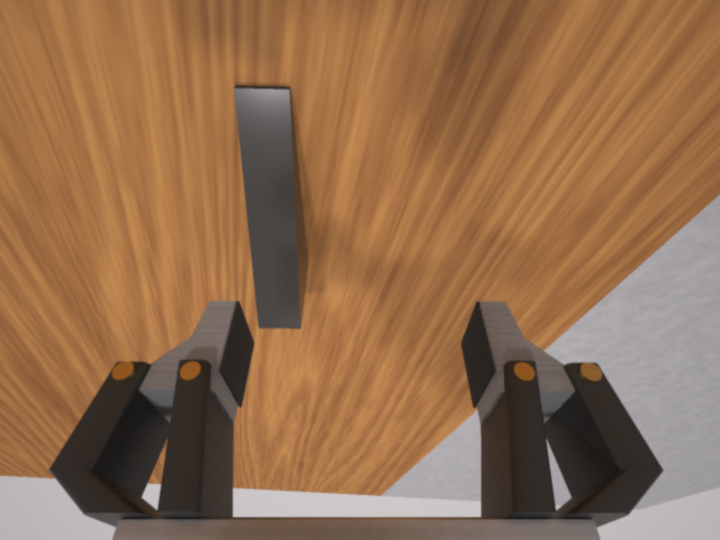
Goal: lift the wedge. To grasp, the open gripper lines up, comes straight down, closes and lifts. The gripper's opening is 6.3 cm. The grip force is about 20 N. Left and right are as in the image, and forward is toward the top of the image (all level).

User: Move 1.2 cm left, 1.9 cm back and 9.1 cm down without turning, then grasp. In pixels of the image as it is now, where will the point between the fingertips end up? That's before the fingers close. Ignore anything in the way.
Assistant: (332, 184)

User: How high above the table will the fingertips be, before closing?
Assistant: 1.1 cm

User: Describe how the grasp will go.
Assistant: A finger hits the wedge on the way in.
